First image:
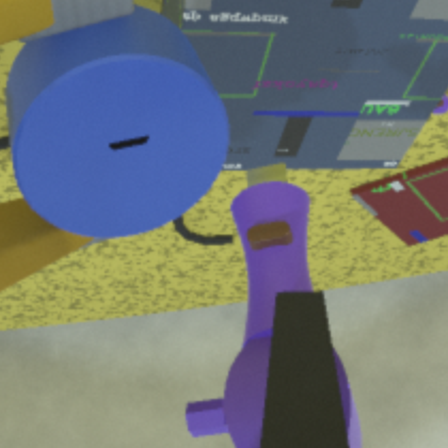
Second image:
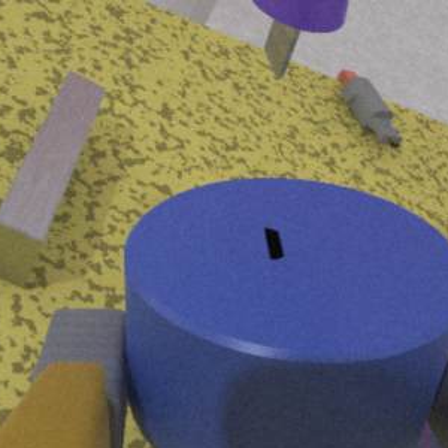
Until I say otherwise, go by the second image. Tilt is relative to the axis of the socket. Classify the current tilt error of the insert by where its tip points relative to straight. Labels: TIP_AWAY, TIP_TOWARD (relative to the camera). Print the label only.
TIP_AWAY
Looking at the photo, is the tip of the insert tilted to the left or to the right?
To the left.
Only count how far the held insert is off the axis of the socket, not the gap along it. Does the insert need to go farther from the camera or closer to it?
Closer to the camera, by 18 mm.
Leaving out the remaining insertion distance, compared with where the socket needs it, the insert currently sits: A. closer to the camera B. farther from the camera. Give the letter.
B
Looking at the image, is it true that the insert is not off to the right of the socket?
Yes
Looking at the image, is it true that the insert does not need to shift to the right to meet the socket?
No
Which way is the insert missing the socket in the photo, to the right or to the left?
It's missing it to the left.
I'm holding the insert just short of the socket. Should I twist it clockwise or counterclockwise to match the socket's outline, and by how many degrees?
Clockwise, 13 degrees.
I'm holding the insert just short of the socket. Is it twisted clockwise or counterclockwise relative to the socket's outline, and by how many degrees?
Counterclockwise, 13 degrees.
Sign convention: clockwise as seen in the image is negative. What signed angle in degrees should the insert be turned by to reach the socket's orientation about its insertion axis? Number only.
-13
